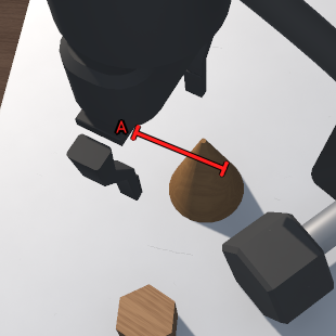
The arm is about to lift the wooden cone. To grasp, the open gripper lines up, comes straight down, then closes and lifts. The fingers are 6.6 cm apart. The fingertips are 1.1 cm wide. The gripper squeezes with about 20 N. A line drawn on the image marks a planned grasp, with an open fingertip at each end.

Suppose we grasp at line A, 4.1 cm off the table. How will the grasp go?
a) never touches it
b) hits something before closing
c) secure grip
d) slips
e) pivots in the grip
c
